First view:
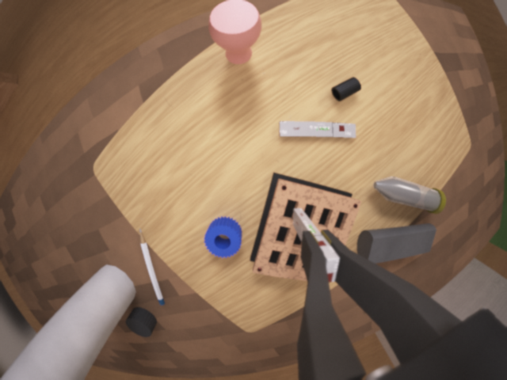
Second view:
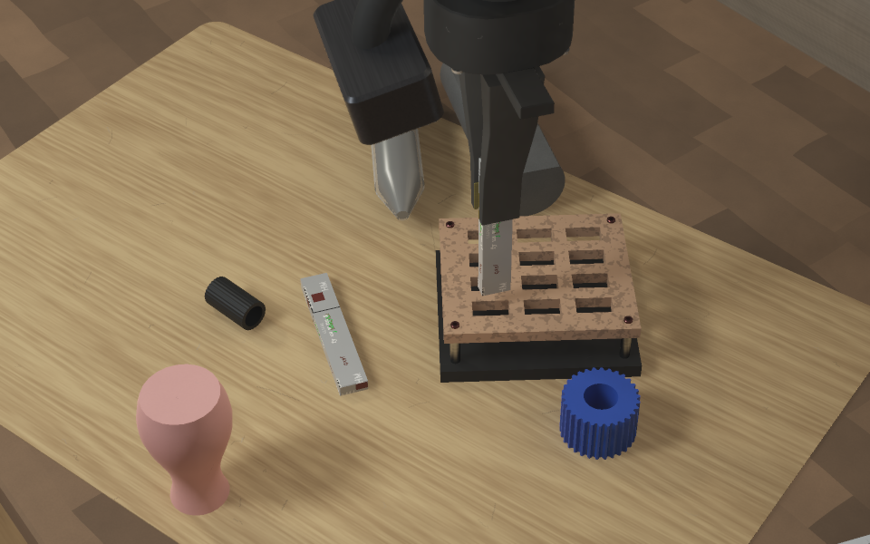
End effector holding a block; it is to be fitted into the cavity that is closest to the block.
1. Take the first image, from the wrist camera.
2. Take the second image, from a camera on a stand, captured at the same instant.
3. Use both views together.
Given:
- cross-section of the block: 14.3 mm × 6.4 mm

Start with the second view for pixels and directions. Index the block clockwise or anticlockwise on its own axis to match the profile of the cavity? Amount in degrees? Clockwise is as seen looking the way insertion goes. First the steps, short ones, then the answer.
Across its tip, its midline runs from (480, 292) to (508, 286)
Matched to the cavity, that would run from (479, 289) to (509, 288)
So it's rolled about 15° anticlockwise
So: clockwise, 15°

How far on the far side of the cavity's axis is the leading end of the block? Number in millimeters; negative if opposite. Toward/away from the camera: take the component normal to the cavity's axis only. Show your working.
The second view: tip at (494, 289), cavity at (490, 308)
The first view: tip at (296, 216), cavity at (290, 210)
Let g be the gap along the axis, d the offset away from the second view's camera, and s the offset to the right in the second view
s ≈ 1.6 mm
In the second view it looks 9.1 mm out along the axis: 0.71 g + 0.71 d = 9.1
In the first view it looks 1.7 mm across the axis (right is positive): 0.64 d - 0.77 s = 1.7
Solving: g = 8.2 mm, d = 4.6 mm
So: 4.6

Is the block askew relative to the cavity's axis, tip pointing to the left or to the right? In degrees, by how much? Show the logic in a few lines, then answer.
Tip at (494, 289)
30 mm back along its center line: (495, 242)
If it were straight, that would be at (495, 242)
The difference has a component of 0.0 px to the right
At about 2.15 px/mm, that's 0.0 / 2.15 = 0.0 mm
Its back end leans asin(0.0 / 30) = 0° that way
So: 0°

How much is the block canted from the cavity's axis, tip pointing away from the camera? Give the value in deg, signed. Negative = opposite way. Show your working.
If it were straight, the block would be seen about 46° from end-on
It's seen about 46° from end-on
Its back end leans 46 - 46 = 0°
So: 0
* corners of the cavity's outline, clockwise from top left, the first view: (288, 199), (298, 201), (293, 220), (282, 218)
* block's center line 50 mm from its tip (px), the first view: (314, 243)
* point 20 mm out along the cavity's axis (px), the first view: (295, 218)
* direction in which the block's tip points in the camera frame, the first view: [0.00, -0.22, 0.98]
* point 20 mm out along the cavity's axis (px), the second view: (491, 278)
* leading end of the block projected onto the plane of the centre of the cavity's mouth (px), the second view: (494, 301)
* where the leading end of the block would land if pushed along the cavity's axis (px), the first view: (294, 213)

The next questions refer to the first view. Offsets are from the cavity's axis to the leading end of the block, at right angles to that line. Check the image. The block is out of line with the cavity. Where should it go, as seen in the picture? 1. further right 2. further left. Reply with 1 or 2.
2

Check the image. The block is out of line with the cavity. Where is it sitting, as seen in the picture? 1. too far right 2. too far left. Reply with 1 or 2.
1
